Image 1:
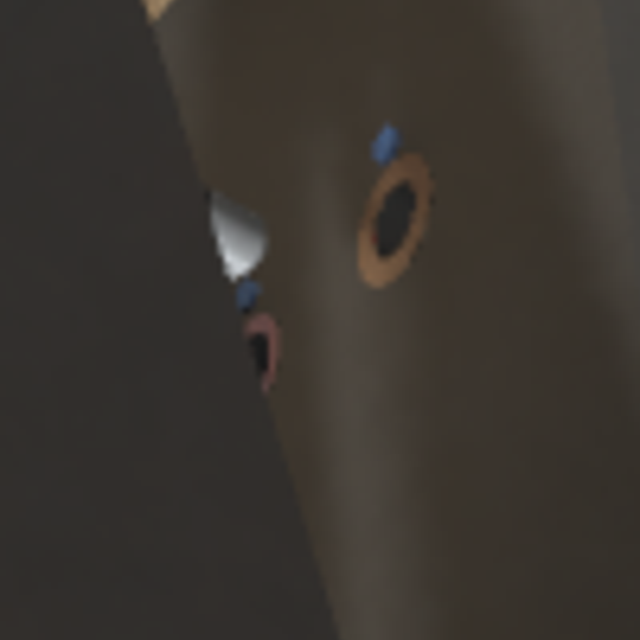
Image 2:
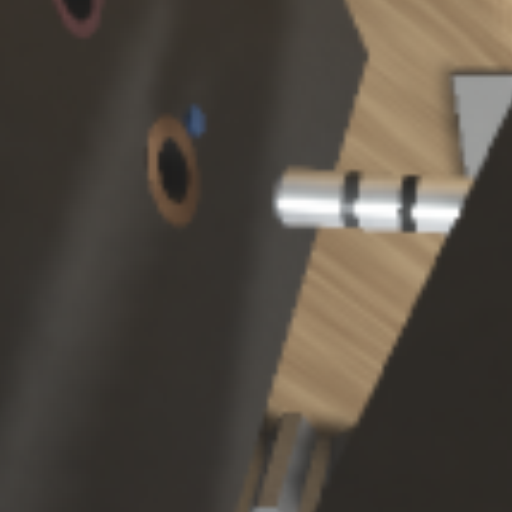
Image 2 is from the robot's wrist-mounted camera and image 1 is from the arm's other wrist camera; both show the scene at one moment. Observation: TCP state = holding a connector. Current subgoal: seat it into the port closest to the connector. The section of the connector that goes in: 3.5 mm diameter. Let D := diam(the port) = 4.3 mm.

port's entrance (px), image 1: [394, 219]
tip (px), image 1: [249, 250]
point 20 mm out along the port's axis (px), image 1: [50, 100]
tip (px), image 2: [278, 195]
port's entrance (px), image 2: [172, 170]
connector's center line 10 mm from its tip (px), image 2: [441, 205]
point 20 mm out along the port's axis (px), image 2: [474, 129]
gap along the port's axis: 8.4 mm
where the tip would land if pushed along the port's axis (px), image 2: [150, 212]
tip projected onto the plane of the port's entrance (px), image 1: [392, 298]
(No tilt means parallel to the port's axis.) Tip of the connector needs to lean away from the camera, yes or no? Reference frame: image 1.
No
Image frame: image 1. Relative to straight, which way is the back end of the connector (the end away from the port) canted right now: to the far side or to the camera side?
Camera side
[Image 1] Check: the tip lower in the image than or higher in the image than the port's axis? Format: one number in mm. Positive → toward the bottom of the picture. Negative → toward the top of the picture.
+3.8
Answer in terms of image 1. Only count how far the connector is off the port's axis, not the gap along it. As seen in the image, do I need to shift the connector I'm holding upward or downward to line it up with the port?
upward
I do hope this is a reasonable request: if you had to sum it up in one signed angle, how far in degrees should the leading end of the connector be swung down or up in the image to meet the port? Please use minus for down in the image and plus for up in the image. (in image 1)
+9°
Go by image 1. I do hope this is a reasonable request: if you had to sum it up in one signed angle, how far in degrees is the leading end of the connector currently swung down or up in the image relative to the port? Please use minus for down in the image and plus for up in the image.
-9°
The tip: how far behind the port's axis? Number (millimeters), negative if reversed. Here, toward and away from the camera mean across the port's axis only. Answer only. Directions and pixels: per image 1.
-2.7
